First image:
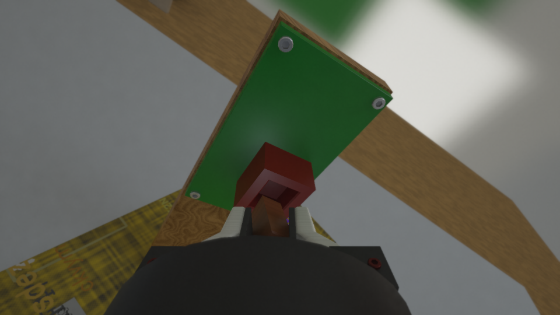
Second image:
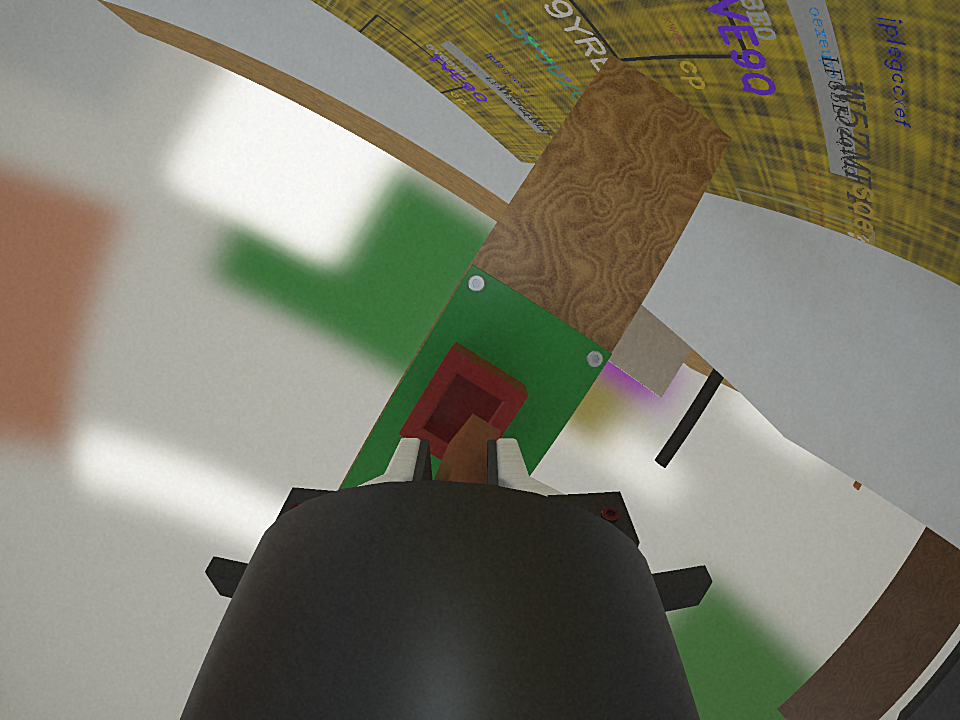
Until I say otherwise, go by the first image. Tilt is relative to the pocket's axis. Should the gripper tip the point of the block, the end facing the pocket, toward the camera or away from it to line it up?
Toward the camera

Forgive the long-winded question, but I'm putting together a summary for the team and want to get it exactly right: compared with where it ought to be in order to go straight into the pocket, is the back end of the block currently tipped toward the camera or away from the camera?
Toward

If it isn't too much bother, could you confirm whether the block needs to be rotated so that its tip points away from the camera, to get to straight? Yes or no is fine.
No

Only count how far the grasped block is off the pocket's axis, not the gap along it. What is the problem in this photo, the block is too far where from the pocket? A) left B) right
A

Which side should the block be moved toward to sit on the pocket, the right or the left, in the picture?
right

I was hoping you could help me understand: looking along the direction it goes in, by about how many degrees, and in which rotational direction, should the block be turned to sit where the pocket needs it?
2° counterclockwise

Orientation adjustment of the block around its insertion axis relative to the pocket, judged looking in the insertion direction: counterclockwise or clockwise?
counterclockwise

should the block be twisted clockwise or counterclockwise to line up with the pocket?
counterclockwise

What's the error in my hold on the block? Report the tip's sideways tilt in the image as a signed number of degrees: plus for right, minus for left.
-8°

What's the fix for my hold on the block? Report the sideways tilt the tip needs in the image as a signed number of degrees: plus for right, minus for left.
8°

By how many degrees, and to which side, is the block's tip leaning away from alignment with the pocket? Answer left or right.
8 degrees, left

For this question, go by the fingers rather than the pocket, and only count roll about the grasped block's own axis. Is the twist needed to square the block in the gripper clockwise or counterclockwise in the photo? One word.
counterclockwise

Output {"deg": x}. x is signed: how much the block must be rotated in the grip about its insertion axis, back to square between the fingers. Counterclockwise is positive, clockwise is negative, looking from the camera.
{"deg": 32}

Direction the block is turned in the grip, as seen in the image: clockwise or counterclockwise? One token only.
clockwise

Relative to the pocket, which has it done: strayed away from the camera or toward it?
toward

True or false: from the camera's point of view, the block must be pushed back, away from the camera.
True

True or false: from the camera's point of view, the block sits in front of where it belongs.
True
